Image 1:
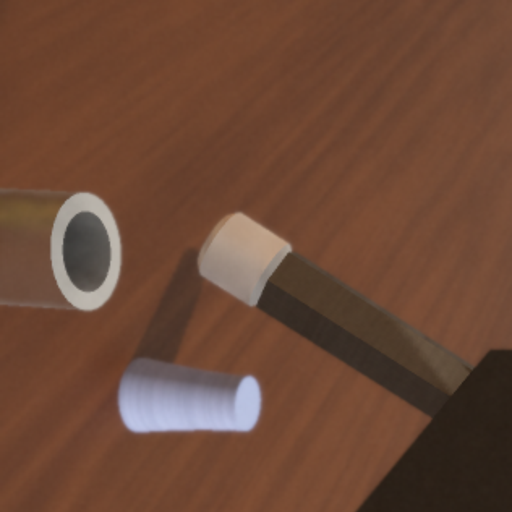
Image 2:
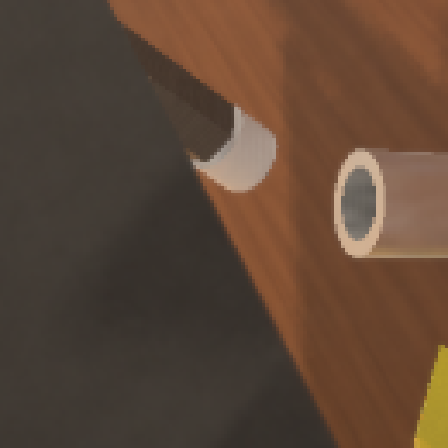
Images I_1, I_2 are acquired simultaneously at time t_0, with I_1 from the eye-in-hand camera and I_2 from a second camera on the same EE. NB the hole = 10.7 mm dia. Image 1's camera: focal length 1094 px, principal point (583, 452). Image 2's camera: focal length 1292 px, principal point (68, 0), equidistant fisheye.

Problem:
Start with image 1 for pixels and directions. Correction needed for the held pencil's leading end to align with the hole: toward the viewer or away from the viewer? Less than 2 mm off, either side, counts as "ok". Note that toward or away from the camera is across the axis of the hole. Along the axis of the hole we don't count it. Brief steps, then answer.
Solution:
Image 1: leading end at (215, 240), hole at (87, 252)
Image 2: leading end at (252, 162), hole at (358, 203)
Let g be the gap along the axis, d the offset away from image 1's camera, and s the offset downward in image 1
s ≈ -2.6 mm
In image 1 it looks 16.0 mm out along the axis: 0.83 g + 0.55 d + 0.01 s = 16.0
In image 2 it looks -5.4 mm across the axis (down is positive): -0.88 d - 0.47 s = -5.4
Solving: g = 14.3 mm, d = 7.5 mm
=> toward
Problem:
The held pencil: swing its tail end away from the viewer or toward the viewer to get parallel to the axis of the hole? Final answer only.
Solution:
toward
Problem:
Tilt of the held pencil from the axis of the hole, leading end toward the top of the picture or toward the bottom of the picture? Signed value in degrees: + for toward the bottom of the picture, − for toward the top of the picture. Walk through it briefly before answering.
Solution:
Leading end at (215, 240)
30 mm back along its center line: (402, 359)
If it were straight, that would be at (425, 252)
The difference has a component of 110.2 px toward the bottom of the picture
At about 7.34 px/mm, that's 110.2 / 7.34 = 15.0 mm
Its tail end leans asin(15.0 / 30) = 30° that way, so its leading end points toward the top of the picture
=> -30
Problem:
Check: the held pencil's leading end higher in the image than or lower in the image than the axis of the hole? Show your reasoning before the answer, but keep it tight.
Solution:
Leading end at (215, 240), hole at (87, 252)
Gap along the axis ≈ 14.2 mm
Pushed straight in, it lands at (119, 234)
Its miss has a component of 19.3 px toward the top of the picture
Scale that way ≈ 7.46 px/mm
Offset = 19.3 / 7.46 = 2.6 mm
=> higher
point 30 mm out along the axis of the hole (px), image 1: (300, 264)
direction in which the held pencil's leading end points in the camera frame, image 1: [-0.83, -0.53, -0.13]
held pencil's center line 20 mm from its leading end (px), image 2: (159, 96)
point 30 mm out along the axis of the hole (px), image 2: (159, 197)
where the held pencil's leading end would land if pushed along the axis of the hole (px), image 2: (341, 166)
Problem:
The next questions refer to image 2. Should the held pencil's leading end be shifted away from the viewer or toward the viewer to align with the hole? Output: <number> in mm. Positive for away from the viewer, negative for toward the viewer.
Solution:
-5.9
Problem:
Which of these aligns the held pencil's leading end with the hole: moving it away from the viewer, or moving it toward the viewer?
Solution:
toward
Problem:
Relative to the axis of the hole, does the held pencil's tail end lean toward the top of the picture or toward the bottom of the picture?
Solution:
up
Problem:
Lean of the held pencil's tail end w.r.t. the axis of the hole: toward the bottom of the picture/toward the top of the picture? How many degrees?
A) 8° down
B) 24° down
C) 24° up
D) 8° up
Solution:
C
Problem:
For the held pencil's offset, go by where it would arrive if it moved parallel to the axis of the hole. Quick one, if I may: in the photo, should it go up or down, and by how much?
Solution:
Down, 5.3 mm
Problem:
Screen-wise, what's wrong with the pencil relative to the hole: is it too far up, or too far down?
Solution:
It's too far up on the screen.
